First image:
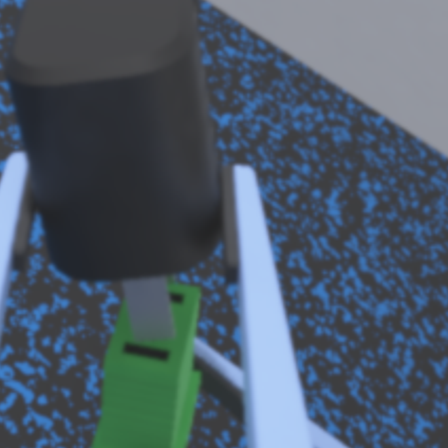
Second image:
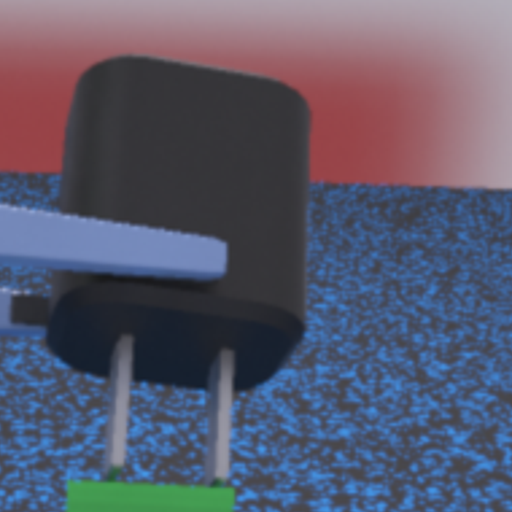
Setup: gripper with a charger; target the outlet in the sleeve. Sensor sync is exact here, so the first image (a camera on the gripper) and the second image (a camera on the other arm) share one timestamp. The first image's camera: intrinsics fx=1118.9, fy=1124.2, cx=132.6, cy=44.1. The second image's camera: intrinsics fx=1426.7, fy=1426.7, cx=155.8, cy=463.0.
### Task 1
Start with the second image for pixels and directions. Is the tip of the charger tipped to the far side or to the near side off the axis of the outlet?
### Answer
near side
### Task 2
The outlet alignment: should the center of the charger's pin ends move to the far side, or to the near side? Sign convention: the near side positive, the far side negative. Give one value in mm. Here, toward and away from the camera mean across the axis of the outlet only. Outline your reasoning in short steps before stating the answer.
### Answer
The second image: tip at (164, 482), outlet at (150, 490)
The first image: tip at (156, 310), outlet at (154, 322)
Let g be the gap along the axis, d the offset away from the second image's camera, and s the offset to the right in the second image
s ≈ 1.6 mm
In the second image it looks 1.0 mm out along the axis: 0.99 g - 0.13 d = 1.0
In the first image it looks 0.1 mm across the axis (right is positive): -0.99 d + 0.14 s = 0.1
Solving: g = 1.0 mm, d = 0.1 mm
So: 0.1
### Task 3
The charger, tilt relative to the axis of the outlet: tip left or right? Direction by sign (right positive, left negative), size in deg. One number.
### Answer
-1
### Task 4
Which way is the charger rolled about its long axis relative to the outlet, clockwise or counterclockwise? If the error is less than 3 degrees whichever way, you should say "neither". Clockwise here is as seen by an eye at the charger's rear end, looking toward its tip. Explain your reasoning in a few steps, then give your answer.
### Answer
Across its tip, its midline runs from (106, 475) to (221, 489)
Matched to the outlet, that would run from (106, 479) to (223, 486)
So it's rolled about 10° counterclockwise
So: counterclockwise
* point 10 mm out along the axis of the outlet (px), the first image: (158, 274)
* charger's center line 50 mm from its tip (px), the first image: (102, 31)
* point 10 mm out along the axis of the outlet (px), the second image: (154, 409)
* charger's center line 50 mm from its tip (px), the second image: (185, 131)
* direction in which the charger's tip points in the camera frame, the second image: [-0.06, 0.93, -0.36]
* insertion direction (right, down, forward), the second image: [-0.05, 0.99, -0.15]
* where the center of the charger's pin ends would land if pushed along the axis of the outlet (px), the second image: (164, 491)
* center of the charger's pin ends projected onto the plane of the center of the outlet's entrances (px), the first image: (155, 315)
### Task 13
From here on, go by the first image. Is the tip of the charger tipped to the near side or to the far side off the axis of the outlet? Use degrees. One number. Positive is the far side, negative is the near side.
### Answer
-2
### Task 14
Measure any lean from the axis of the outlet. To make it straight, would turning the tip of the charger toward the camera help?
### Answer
No
